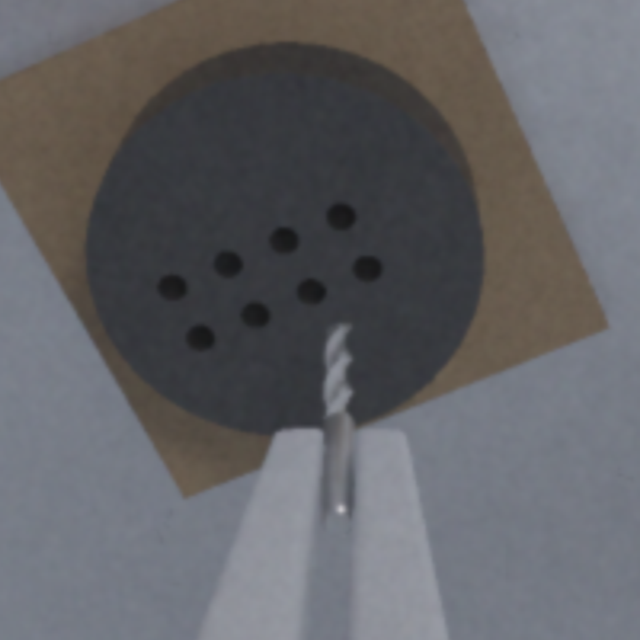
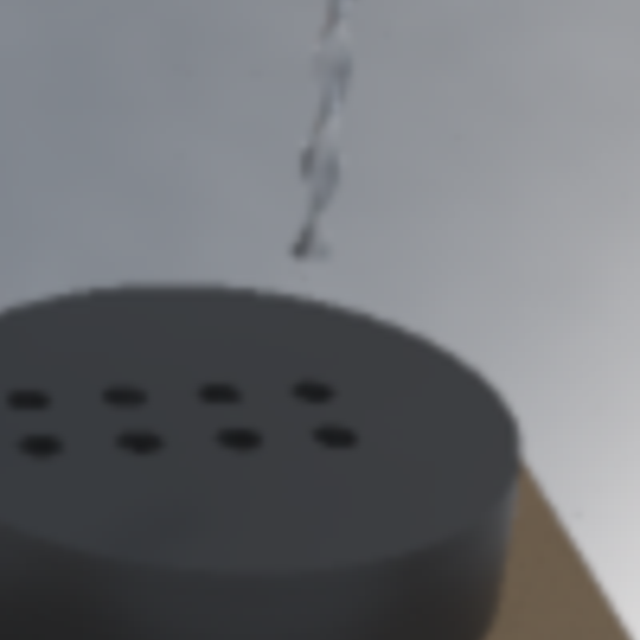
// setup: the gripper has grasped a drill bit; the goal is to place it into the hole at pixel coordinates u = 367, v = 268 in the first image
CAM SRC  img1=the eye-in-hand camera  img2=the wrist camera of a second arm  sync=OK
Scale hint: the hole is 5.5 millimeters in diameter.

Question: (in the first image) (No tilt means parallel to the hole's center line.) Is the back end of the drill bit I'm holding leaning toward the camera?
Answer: Yes.
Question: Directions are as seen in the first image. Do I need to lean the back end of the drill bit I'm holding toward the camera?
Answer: No.
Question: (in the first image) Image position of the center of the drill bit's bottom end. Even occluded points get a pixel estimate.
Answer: [338, 328]
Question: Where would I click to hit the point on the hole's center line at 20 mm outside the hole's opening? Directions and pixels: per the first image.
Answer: [366, 320]
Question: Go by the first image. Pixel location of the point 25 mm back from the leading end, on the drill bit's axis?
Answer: [338, 403]
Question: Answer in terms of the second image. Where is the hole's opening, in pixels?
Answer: [335, 436]
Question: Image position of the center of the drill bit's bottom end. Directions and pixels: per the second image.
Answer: [310, 256]
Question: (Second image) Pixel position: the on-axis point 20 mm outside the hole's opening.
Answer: [350, 277]
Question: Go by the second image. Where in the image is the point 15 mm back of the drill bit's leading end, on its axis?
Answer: [324, 129]
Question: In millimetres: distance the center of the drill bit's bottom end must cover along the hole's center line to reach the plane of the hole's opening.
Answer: 22.0 mm
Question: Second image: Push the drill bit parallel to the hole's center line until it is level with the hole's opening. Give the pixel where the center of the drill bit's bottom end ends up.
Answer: [295, 431]
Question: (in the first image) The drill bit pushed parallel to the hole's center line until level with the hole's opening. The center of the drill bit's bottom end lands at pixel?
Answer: [342, 271]
